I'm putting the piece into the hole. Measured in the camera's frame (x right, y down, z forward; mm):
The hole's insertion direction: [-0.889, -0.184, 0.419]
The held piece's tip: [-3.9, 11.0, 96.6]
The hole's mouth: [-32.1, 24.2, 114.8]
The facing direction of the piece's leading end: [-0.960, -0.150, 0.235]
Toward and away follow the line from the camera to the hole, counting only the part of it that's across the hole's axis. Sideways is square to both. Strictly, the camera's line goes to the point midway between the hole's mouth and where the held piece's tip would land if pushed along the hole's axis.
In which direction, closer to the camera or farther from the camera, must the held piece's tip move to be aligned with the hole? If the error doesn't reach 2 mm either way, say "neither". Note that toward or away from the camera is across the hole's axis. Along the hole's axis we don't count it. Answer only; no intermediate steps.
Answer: Farther

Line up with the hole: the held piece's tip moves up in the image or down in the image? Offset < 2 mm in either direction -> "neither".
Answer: Down

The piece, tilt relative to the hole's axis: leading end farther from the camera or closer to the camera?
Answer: Closer

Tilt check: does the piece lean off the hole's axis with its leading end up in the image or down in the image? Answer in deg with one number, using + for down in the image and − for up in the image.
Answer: 5
